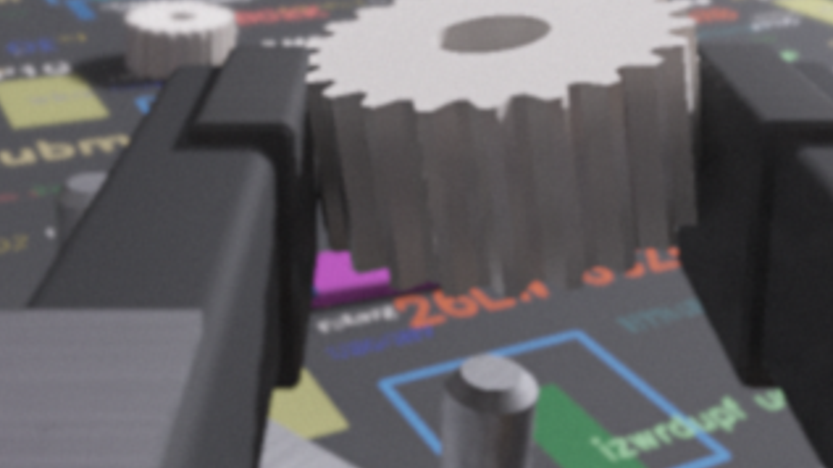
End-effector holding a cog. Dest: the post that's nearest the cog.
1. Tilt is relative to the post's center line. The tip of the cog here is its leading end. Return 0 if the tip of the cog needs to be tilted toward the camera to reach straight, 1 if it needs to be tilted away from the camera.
0

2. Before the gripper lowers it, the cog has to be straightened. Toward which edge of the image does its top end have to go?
Right

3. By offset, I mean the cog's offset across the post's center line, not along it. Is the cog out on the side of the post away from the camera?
No
